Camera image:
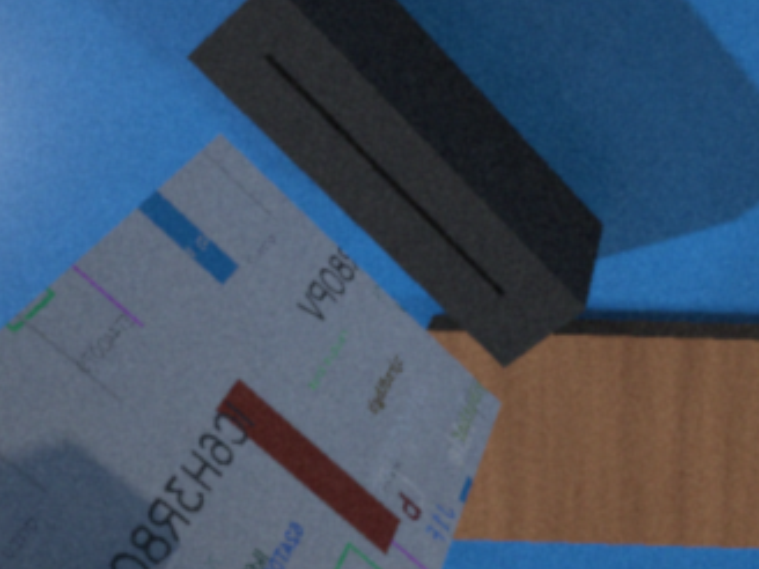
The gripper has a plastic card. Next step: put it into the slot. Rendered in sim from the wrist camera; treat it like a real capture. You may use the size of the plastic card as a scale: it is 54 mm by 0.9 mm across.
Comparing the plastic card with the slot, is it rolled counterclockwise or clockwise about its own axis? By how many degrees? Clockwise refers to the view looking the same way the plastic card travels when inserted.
0.0°
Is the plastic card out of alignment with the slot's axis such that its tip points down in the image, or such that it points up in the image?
Up
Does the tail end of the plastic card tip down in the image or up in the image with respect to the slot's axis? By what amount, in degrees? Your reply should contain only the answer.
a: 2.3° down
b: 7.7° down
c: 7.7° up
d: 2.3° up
a
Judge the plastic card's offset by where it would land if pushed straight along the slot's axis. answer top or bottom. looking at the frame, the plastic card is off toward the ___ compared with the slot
bottom
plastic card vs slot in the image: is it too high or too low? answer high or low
low
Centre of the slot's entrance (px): (390, 180)
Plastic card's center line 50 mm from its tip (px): (214, 515)
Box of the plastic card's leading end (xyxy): [224, 140, 495, 399]
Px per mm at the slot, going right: 6.0
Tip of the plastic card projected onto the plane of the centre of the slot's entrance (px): (419, 189)
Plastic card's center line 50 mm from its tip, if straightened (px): (233, 500)
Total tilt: 3.6°
